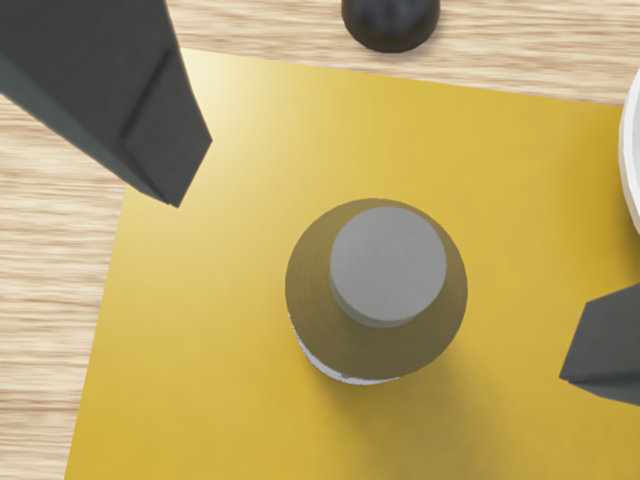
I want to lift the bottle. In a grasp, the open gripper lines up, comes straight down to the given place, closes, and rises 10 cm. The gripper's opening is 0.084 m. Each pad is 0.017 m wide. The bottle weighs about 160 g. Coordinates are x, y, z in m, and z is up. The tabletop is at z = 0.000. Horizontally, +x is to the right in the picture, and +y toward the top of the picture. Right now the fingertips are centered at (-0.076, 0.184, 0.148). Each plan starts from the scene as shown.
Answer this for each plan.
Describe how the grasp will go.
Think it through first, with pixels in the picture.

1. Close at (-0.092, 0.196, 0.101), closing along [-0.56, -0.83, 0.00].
Open fingertips: (214, 373) and (388, 126)
Their height above the table: 0.101 m
Way in: clear.
The fingers overlap it by 0.023 m from their tips.
They meet a corner or a slope.
That's too steep for friction to hold.
Answer: It slips out as the fingers close.

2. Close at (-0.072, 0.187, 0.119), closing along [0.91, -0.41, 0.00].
Open fingertips: (230, 199) and (542, 336)
Their height above the table: 0.119 m
Way in: clear.
The fingers overlap it by 0.005 m from their tips.
Width at the pads: 0.027 m
Once gripped, the pads press on it head-on.
Weight: about 160 g
Center of mass: (368, 301), 0.001 m horizontally from the middle of where it's gripped
The pads can hold that.
Answer: It's held firmly, and lifts cleanly.

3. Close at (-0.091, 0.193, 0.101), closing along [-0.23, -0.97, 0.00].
Open fingertips: (270, 408) and (342, 115)
Their height above the table: 0.101 m
Way in: clear.
The fingers overlap it by 0.022 m from their tips.
They meet a corner or a slope.
That's too steep for friction to hold.
Answer: It slips out as the fingers close.

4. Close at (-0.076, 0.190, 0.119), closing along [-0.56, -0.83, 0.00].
Open fingertips: (271, 398) and (458, 124)
Their height above the table: 0.119 m
Way in: clear.
The fingers overlap it by 0.005 m from their tips.
Width at the pads: 0.027 m
Once gripped, the pads press on it head-on.
Weight: about 160 g
Center of mass: (368, 301), 0.005 m horizontally from the middle of where it's gripped
The pads can hold that.
Answer: It's held firmly, and lifts cleanly.
